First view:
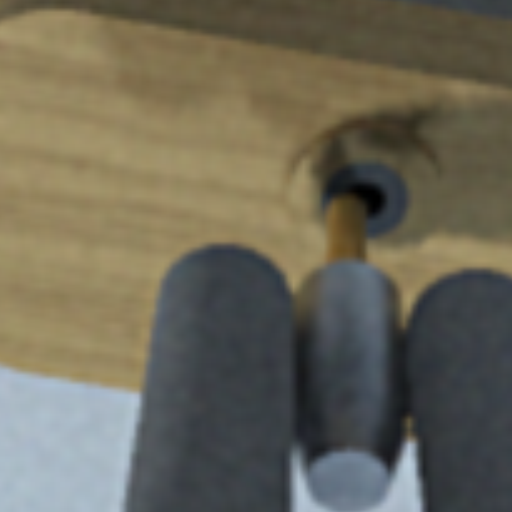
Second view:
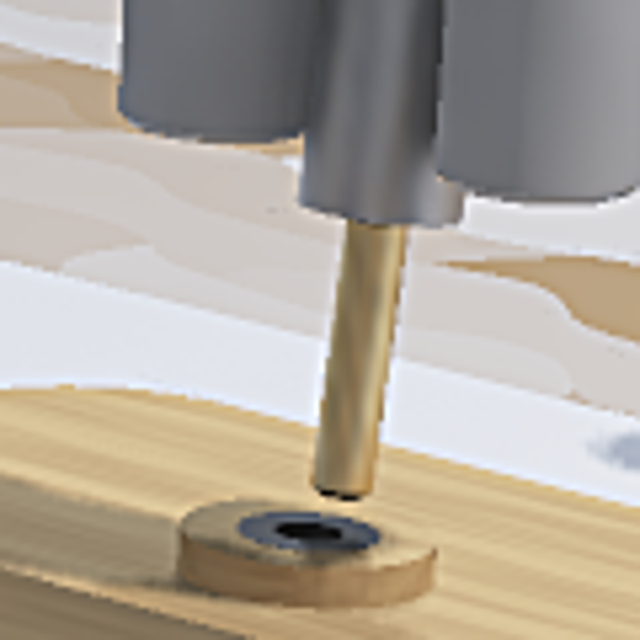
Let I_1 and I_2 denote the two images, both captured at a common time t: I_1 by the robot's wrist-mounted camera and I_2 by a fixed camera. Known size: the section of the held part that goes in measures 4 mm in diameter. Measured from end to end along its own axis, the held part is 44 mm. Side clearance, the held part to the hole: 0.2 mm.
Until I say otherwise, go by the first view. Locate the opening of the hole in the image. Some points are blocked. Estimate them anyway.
[365, 200]
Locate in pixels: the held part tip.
[346, 209]
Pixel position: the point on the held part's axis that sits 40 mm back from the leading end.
[348, 455]
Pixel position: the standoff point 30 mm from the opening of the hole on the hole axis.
[376, 347]
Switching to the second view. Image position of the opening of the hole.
[309, 532]
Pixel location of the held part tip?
[340, 495]
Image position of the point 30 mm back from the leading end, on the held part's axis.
[405, 21]
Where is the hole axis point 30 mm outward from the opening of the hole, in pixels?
[350, 62]
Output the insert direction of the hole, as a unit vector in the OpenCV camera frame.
[-0.10, 0.99, 0.13]
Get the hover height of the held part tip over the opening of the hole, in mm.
2.8 mm
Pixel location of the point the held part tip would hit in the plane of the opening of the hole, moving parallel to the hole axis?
[336, 538]
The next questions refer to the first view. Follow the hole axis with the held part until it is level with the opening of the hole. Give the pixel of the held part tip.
[346, 198]
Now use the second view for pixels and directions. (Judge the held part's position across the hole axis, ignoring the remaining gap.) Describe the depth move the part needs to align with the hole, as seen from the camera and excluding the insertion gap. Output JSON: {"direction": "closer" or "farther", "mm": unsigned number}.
{"direction": "farther", "mm": 1.0}
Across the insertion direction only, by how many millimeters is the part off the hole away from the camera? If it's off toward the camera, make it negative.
-1.0 mm
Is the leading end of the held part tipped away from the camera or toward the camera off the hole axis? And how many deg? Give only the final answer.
Toward, 4°
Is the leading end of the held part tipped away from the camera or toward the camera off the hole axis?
Toward
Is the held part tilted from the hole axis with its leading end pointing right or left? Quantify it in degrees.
Left, 3°
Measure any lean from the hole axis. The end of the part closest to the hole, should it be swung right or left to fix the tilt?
It should be swung right.
